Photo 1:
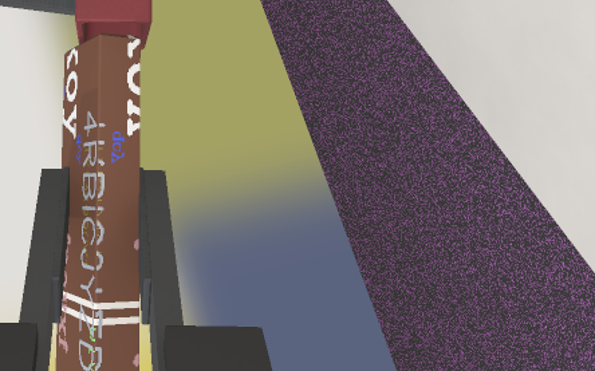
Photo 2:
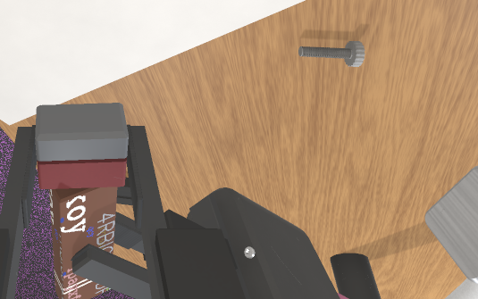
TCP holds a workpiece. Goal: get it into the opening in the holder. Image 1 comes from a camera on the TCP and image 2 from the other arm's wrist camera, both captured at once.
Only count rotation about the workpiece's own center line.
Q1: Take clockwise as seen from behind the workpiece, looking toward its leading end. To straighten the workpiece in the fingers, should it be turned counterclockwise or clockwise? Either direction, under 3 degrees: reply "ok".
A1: Counterclockwise
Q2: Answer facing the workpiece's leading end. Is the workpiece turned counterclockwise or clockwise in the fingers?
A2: Counterclockwise
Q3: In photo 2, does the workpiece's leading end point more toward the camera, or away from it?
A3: Toward
